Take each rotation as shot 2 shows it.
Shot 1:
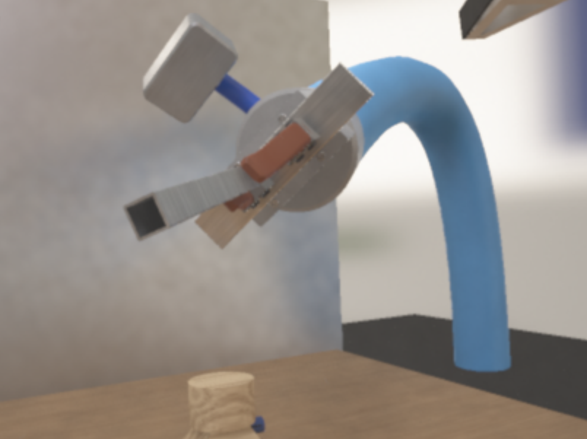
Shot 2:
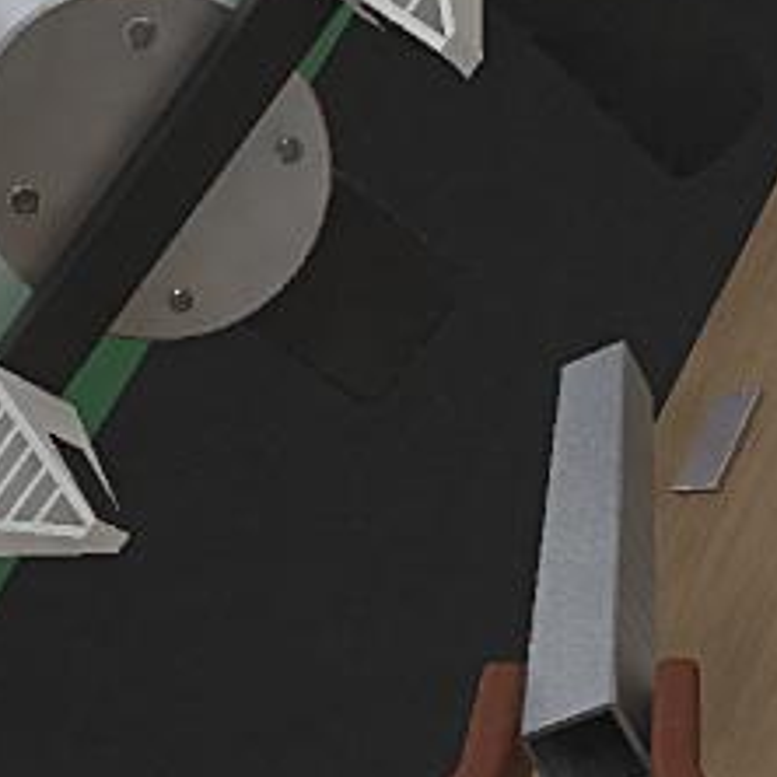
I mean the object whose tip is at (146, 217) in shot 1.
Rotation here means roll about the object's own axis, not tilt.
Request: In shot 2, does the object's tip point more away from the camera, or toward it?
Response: Away

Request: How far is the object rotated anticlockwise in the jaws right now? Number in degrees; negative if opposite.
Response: 21
